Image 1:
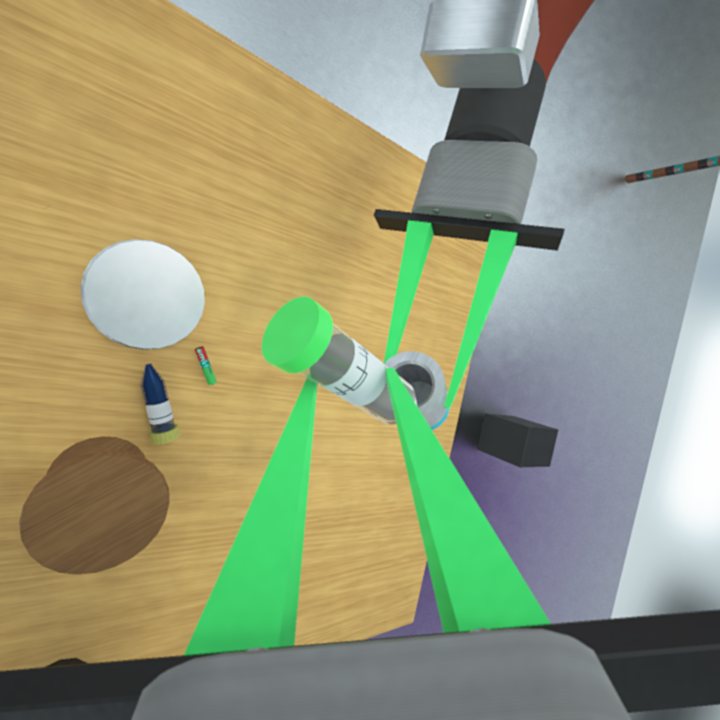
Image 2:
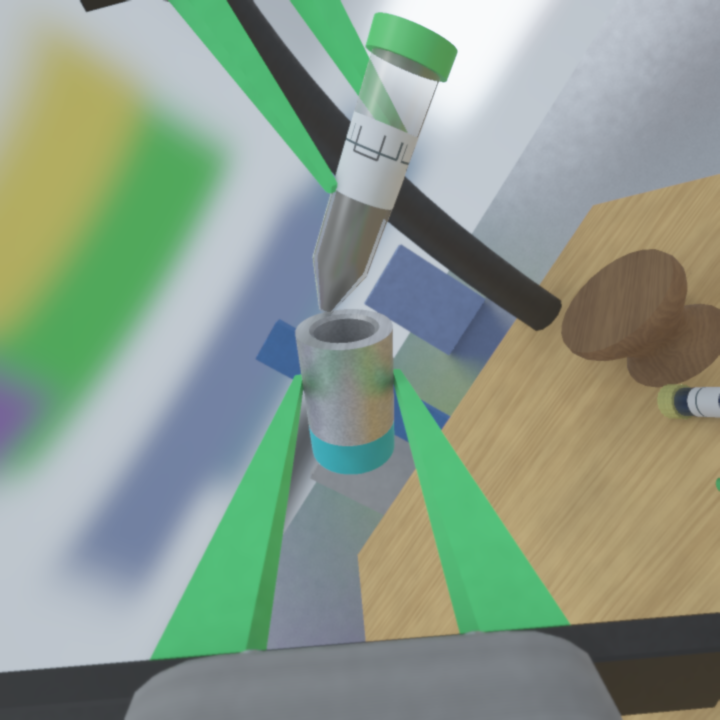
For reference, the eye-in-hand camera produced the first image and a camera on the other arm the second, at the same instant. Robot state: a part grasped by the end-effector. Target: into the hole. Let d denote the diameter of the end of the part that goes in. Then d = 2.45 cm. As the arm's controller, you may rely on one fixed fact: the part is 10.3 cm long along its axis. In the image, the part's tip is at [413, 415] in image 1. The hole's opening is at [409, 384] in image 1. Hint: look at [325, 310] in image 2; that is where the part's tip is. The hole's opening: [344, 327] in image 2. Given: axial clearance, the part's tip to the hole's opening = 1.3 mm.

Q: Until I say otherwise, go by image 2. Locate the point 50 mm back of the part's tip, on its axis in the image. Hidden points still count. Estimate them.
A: [362, 199]

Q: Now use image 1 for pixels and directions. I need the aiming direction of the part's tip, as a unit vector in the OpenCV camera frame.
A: [0.56, 0.42, 0.71]

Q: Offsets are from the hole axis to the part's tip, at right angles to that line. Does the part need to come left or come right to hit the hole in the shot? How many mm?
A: Left, 1.9 mm

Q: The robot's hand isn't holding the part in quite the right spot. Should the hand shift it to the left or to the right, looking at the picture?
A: It should shift it to the left.

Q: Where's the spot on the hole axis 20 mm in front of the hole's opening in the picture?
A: [404, 375]

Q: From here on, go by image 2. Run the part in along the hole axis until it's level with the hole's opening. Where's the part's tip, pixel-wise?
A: [326, 313]

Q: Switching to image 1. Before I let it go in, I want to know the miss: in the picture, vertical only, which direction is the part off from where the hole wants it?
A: Down

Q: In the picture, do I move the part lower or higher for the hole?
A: Move it higher in the picture.

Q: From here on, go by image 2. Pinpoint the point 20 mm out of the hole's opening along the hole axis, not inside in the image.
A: [340, 280]

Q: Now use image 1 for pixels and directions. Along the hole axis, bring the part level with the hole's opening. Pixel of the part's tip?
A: [414, 415]

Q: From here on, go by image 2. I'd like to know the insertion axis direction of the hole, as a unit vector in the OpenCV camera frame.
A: [0.05, 0.87, 0.49]

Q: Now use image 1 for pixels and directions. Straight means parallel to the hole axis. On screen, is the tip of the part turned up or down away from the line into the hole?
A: down

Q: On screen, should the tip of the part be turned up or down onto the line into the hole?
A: up

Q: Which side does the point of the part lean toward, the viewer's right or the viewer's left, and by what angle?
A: The viewer's right, 20°

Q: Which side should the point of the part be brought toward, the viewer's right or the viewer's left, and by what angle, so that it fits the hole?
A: The viewer's left, 20°

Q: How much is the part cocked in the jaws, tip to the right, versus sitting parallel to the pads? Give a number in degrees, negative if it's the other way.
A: 33

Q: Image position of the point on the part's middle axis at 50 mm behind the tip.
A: [365, 382]

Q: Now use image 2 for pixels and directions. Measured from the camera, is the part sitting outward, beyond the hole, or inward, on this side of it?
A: Outward

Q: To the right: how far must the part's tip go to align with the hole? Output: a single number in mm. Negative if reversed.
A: 7.3

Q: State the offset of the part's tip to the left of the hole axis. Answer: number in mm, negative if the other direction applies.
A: 7.3
